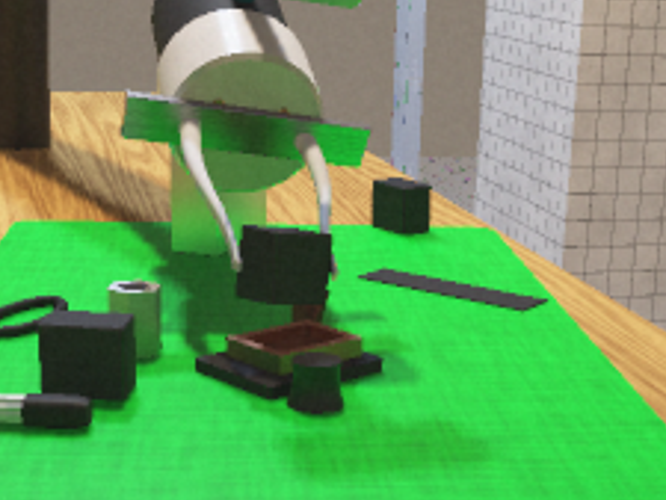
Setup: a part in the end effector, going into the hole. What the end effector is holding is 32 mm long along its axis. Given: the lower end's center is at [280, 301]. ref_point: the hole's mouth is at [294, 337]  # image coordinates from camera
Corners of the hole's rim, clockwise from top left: [241, 337], [307, 323], [347, 336], [281, 351]
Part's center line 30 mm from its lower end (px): [287, 234]
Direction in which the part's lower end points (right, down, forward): [-0.13, 0.97, 0.18]
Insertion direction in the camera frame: [-0.04, 0.94, 0.34]
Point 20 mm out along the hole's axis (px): [295, 294]
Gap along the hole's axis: 18.4 mm
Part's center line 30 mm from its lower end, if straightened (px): [281, 235]
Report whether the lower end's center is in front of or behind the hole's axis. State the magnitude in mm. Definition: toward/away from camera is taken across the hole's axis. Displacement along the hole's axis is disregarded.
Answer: Hard to tell from this view: probably between 11.0 mm in front and 9.0 mm behind. I'd look again from closer, or from another side.
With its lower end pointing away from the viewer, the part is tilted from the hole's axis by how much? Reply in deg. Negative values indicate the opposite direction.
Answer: -9
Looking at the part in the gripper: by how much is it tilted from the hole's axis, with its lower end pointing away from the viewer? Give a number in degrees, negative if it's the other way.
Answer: -9
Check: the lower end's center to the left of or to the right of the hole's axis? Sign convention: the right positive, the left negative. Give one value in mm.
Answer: -6.8
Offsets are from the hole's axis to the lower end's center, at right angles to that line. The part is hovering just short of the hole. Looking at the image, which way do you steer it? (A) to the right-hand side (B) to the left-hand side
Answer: A
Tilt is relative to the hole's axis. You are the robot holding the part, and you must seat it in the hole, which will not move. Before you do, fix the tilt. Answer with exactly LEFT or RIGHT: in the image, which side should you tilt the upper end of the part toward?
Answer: LEFT
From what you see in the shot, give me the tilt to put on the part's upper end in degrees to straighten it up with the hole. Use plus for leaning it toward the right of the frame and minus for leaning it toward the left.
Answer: -6°
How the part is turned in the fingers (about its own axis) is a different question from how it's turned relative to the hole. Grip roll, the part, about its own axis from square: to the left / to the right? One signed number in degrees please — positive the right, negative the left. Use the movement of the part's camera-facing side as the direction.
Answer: +31
